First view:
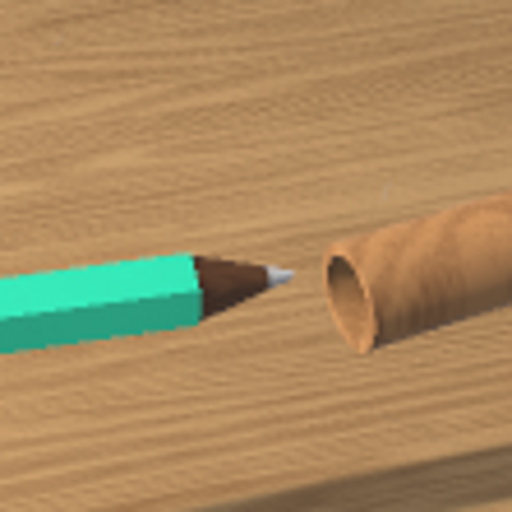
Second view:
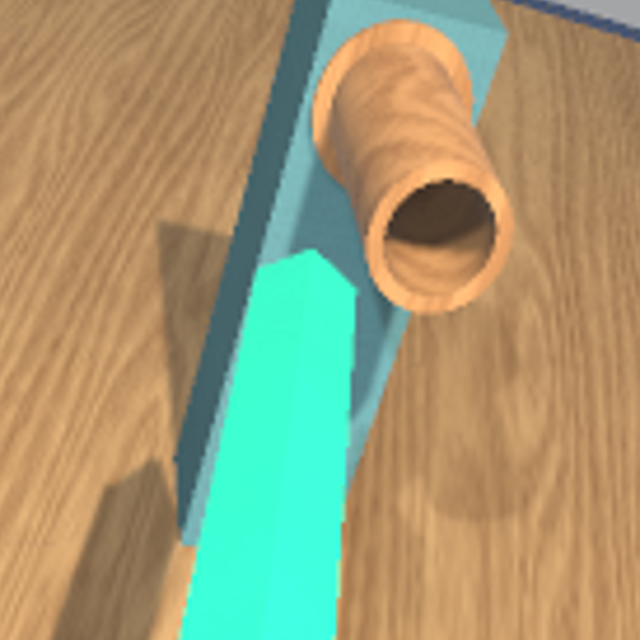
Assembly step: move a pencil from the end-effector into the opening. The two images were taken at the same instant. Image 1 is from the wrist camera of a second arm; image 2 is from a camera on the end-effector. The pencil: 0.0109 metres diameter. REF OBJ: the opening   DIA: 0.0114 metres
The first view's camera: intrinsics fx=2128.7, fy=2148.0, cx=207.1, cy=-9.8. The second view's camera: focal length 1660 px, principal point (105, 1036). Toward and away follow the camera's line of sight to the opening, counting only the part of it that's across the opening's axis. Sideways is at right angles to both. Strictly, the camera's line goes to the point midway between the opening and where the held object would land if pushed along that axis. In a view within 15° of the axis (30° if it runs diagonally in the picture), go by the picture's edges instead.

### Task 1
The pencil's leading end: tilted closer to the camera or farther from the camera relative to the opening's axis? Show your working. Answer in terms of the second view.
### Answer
Leading end at (306, 262)
50 mm back along its center line: (279, 456)
If it were straight, that would be at (364, 515)
The difference has a component of 80.9 px closer to the camera
At about 11.58 px/mm, that's 80.9 / 11.58 = 7.0 mm
Its rear end leans asin(7.0 / 50) = 8° that way, so its leading end points farther from the camera
Final answer: Farther
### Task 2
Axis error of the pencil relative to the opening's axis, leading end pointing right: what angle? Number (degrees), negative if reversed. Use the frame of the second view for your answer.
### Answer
5
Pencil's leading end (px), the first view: (292, 274)
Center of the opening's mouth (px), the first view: (348, 297)
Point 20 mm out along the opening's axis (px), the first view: (209, 341)
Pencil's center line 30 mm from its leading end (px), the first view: (76, 305)
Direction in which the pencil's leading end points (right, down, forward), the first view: [0.96, -0.10, 0.26]
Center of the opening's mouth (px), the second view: (439, 239)
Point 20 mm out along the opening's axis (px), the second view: (471, 325)
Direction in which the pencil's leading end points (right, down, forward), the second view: [0.13, -0.65, 0.75]
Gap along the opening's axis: 1.6 mm
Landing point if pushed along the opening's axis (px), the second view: (305, 256)
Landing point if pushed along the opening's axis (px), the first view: (302, 271)
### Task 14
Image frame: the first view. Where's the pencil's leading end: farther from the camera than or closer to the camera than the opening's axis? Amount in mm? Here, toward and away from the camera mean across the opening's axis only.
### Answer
Farther, 12.5 mm
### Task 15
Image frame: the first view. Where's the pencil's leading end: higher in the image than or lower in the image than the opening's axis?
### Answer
Higher
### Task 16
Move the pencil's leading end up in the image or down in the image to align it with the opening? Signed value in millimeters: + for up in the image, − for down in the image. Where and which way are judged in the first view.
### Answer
-5.0
